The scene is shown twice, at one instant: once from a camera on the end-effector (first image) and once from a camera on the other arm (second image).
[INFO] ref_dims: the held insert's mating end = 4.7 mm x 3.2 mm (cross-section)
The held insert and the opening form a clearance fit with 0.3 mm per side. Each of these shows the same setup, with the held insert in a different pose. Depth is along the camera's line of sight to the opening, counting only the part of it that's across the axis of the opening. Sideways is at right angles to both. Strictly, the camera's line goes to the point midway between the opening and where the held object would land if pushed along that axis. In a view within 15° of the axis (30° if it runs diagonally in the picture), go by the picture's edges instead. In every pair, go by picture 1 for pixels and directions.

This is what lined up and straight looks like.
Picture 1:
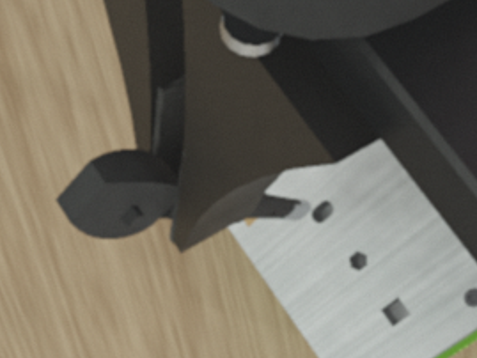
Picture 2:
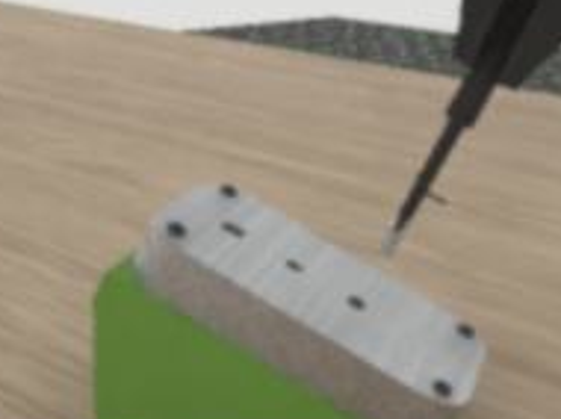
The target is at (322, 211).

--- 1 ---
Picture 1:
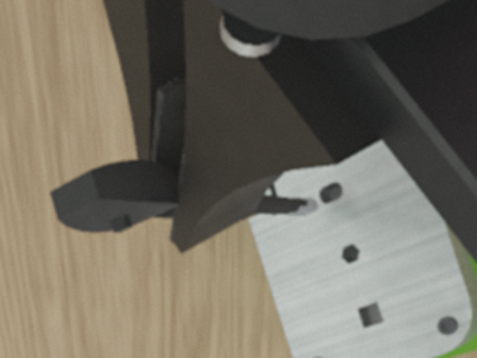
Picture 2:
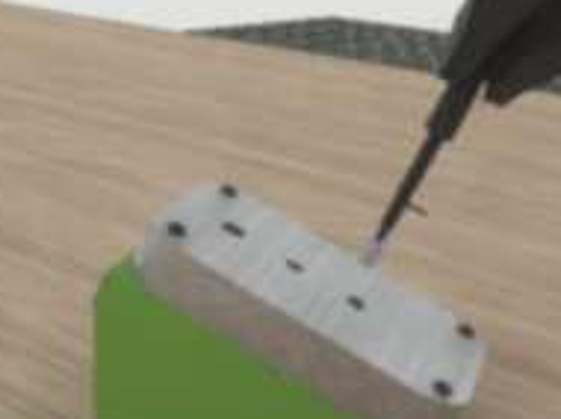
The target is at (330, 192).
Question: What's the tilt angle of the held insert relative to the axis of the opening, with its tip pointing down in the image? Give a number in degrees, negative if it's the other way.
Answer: 0

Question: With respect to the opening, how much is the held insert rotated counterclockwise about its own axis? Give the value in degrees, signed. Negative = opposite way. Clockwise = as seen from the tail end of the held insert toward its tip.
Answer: -2

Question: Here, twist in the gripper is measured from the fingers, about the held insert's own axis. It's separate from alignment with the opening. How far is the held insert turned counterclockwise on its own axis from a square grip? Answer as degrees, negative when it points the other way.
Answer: -20
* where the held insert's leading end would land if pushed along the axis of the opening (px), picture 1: (321, 208)

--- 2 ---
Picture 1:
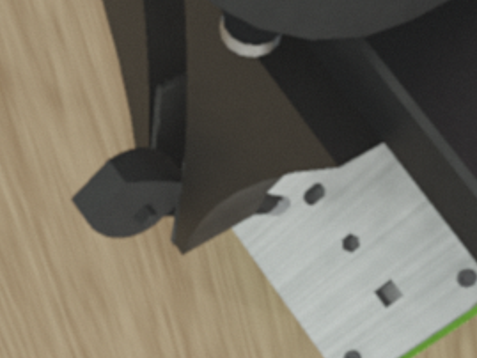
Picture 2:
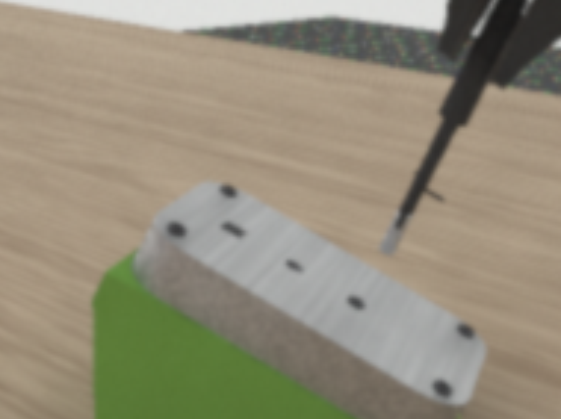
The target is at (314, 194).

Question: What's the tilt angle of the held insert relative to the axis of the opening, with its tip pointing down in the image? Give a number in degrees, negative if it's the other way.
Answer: +1

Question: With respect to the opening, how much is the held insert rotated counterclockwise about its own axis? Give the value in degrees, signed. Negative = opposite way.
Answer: 0

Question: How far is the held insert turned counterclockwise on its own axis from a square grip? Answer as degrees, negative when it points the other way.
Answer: 0
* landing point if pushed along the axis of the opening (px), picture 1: (300, 206)

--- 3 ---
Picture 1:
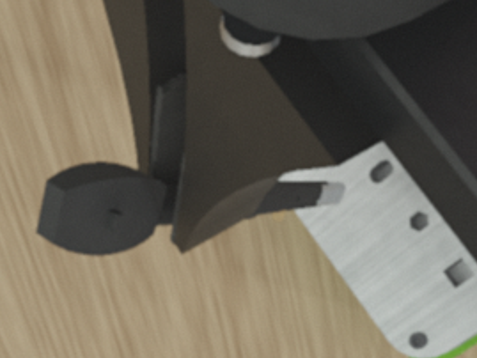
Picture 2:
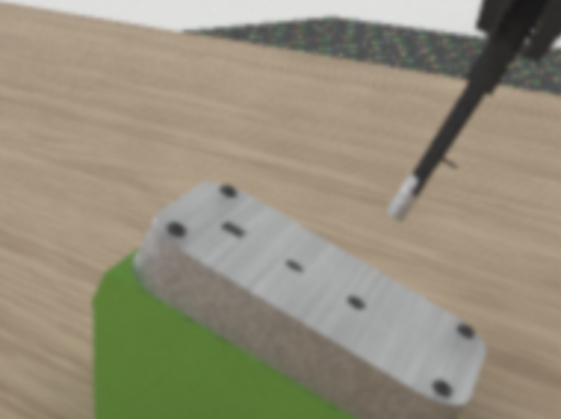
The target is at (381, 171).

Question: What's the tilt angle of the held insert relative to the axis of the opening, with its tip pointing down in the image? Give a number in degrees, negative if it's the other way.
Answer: -7

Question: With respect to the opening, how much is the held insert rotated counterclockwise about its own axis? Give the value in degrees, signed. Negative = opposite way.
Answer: +27

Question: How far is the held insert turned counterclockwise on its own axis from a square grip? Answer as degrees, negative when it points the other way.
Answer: +27
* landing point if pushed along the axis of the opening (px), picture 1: (363, 197)

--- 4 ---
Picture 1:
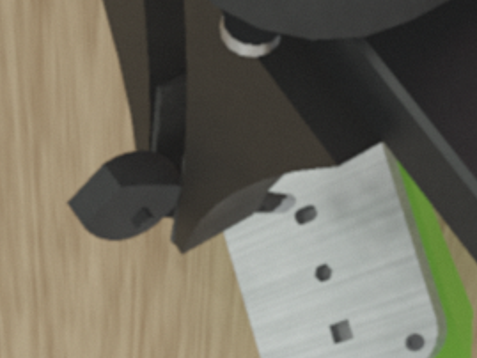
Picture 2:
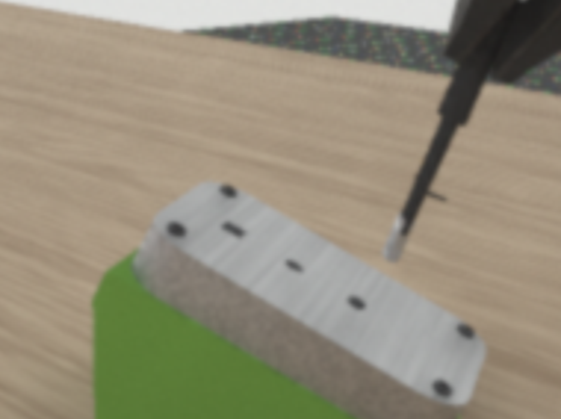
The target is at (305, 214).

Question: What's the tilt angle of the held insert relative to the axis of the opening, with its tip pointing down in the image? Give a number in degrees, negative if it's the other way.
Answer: -4

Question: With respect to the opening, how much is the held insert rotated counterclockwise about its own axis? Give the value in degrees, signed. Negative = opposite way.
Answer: +18

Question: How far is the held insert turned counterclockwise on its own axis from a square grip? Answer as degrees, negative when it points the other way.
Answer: 0
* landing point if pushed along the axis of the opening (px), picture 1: (304, 208)
